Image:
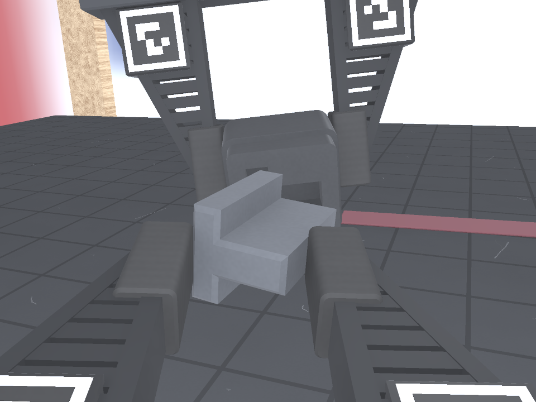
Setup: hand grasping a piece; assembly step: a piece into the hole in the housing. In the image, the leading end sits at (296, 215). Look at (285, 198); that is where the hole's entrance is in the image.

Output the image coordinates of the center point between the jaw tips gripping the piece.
(250, 252)

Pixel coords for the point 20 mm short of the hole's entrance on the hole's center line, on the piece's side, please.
(292, 239)

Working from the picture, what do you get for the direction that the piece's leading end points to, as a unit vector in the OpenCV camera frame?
[0.41, -0.27, 0.87]

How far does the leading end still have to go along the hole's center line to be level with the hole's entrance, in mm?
15 mm

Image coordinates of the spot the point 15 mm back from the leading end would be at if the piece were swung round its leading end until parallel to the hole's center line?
(303, 251)

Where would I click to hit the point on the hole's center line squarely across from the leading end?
(290, 227)

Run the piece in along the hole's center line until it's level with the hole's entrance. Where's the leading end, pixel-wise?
(291, 187)

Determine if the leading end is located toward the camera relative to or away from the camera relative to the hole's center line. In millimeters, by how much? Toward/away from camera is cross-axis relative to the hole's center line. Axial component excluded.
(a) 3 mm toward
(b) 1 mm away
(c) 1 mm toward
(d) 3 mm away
a

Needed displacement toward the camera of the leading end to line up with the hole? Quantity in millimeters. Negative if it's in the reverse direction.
-3

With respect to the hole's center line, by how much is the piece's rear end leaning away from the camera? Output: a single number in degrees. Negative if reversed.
-14

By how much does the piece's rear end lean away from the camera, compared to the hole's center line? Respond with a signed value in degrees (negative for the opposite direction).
-14

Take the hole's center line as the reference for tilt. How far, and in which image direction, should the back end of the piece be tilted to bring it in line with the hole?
24° to the right

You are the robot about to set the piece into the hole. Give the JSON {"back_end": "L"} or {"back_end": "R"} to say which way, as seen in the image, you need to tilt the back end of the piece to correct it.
{"back_end": "R"}

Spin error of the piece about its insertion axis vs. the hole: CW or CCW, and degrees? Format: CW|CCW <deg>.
CW 8
